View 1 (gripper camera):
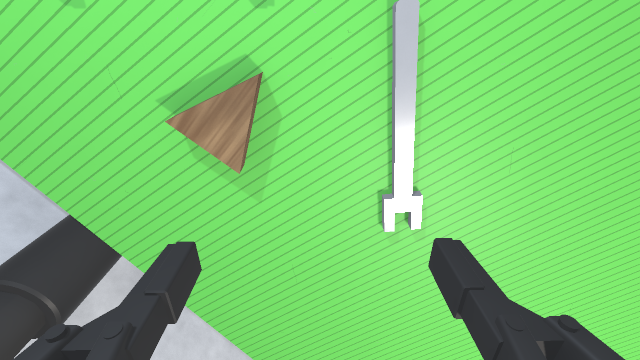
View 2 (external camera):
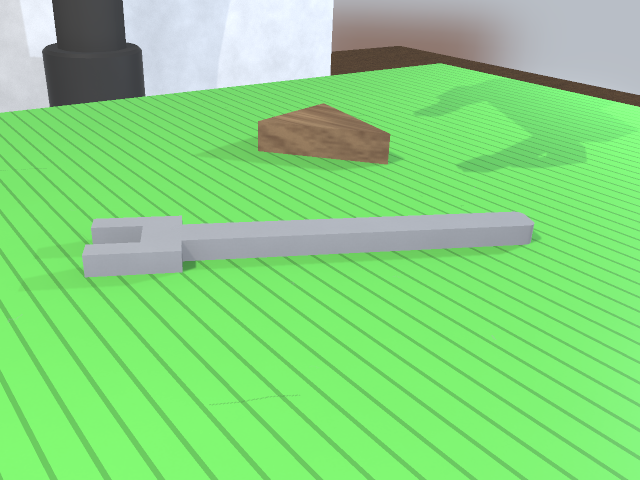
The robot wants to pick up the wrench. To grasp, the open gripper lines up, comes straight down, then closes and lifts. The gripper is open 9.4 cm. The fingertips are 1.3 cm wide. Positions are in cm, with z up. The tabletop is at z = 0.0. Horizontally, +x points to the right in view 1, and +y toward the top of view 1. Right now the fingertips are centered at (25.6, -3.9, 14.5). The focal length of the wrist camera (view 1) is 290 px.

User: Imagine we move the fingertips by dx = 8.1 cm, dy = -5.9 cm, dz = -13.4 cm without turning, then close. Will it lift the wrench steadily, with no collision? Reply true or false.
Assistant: false
